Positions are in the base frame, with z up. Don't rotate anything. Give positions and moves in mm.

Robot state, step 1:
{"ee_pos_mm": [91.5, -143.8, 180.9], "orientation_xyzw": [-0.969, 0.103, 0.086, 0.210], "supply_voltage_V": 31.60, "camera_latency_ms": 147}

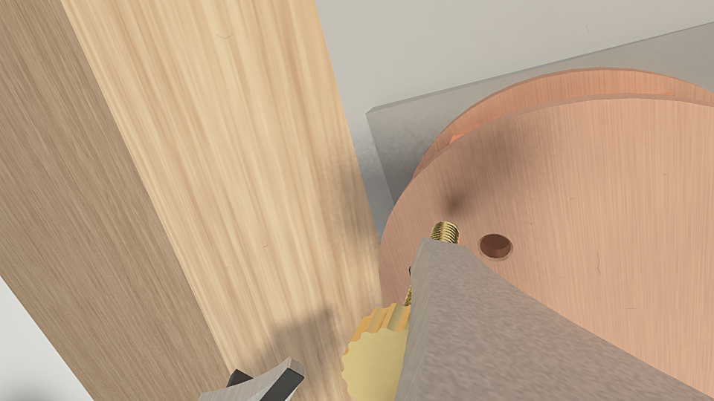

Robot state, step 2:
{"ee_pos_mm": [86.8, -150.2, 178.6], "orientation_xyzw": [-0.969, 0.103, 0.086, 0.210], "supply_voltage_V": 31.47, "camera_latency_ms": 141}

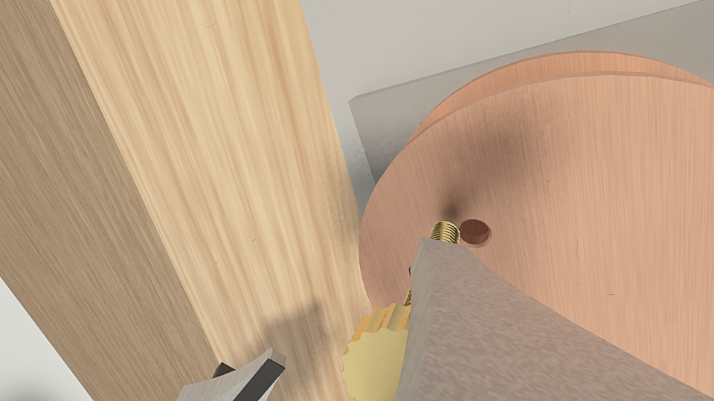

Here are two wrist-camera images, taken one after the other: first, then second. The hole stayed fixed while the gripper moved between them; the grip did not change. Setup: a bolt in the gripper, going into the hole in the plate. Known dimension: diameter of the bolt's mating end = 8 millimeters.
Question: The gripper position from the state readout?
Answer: [86.8, -150.2, 178.6]
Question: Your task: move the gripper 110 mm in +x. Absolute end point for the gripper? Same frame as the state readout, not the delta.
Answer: [196.8, -150.2, 178.6]
